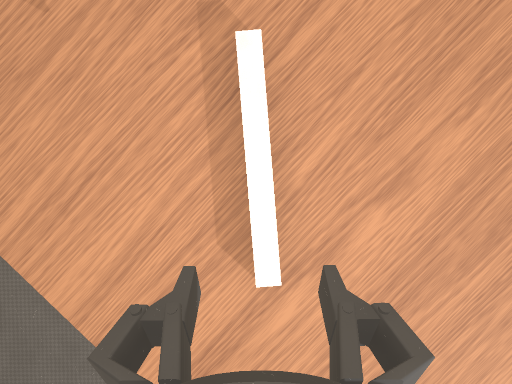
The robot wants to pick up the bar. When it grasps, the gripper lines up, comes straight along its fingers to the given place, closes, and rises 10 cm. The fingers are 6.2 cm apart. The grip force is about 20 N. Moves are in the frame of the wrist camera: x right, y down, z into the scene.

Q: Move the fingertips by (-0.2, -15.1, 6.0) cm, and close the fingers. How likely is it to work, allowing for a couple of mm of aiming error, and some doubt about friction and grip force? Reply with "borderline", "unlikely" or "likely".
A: unlikely

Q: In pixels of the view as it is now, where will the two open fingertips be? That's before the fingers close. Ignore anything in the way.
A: (212, 45) and (299, 44)

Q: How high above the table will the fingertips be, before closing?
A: 7.4 cm

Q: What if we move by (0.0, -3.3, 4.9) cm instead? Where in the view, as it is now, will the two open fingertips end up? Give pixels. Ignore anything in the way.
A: (212, 209) and (304, 208)
